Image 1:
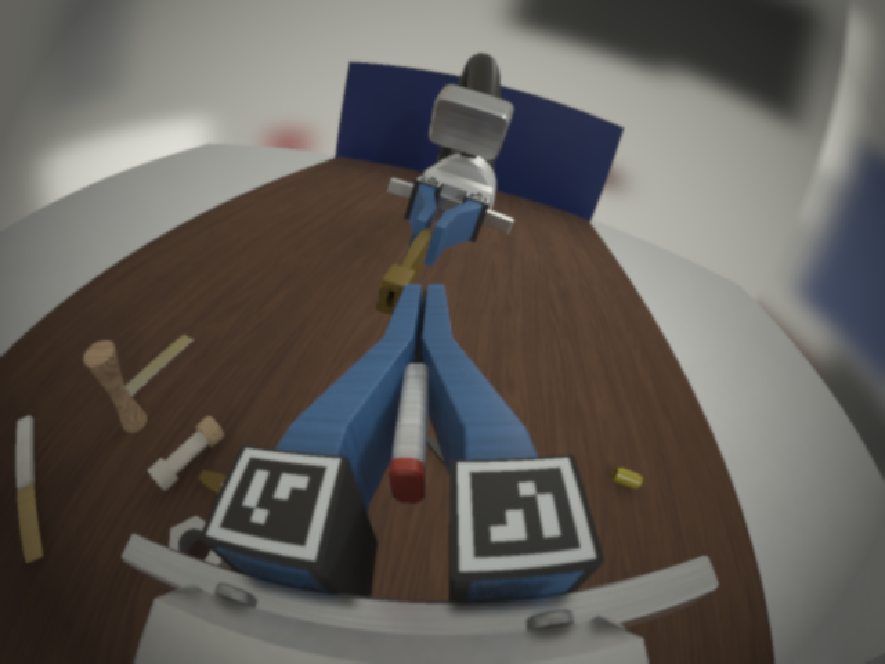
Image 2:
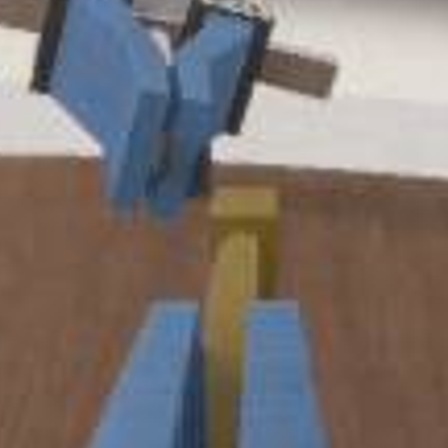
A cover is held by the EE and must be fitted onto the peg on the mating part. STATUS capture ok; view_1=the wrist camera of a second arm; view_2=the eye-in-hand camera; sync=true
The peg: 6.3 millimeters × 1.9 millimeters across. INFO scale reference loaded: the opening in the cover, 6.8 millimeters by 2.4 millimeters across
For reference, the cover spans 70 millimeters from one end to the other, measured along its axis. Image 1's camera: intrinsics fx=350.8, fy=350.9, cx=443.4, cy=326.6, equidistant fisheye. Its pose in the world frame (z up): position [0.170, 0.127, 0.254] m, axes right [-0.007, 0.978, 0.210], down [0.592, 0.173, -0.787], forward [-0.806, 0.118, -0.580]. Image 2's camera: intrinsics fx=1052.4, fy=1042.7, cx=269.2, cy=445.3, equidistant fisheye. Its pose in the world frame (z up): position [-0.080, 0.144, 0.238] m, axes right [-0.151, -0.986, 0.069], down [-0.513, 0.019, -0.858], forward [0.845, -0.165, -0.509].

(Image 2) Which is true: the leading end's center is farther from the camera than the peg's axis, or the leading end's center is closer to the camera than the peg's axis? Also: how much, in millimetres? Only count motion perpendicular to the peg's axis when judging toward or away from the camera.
Farther, 9.5 mm
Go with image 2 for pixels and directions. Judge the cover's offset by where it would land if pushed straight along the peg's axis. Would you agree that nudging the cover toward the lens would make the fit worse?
No
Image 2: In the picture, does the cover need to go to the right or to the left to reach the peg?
It needs to go to the left.
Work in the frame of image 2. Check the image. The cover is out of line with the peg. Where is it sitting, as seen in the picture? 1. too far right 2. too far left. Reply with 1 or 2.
1
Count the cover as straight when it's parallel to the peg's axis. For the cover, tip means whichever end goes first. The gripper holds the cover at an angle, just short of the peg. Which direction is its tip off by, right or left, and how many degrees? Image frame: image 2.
Right, 7 degrees
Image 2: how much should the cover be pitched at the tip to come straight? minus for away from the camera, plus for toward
+6°
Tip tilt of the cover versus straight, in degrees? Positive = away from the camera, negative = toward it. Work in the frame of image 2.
+6°
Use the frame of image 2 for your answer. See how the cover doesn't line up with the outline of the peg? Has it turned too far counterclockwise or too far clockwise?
counterclockwise
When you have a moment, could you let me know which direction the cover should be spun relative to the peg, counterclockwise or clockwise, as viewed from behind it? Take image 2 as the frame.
Clockwise
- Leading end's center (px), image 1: x=390, y=298
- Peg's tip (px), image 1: x=426, y=298
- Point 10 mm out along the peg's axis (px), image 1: x=428, y=285
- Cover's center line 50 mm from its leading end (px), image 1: x=421, y=249
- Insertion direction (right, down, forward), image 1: [-0.01, 0.51, -0.86]
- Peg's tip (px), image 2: x=164, y=162
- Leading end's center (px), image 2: x=247, y=228
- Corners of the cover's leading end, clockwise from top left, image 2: x=215, y=185, x=278, y=186, x=277, y=269, x=217, y=269
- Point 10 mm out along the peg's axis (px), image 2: x=167, y=187
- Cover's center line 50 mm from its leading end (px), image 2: x=230, y=388
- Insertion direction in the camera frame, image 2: [-0.12, -0.59, 0.80]
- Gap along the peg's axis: 8.3 mm
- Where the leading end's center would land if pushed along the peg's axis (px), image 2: x=241, y=206
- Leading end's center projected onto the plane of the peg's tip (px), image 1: x=386, y=310
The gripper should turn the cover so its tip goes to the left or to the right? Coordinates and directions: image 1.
So the tip goes to the right.
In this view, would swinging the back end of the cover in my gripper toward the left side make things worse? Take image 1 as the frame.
No
